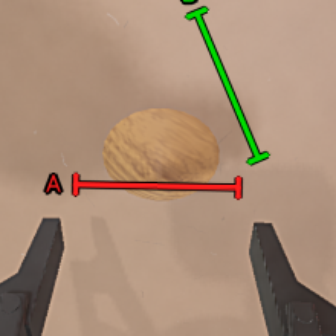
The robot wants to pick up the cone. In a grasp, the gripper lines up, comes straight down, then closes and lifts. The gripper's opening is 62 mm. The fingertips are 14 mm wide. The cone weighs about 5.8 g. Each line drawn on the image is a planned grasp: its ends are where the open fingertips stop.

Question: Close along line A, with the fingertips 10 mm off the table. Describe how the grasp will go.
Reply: It slips out of the fingers as they lift.
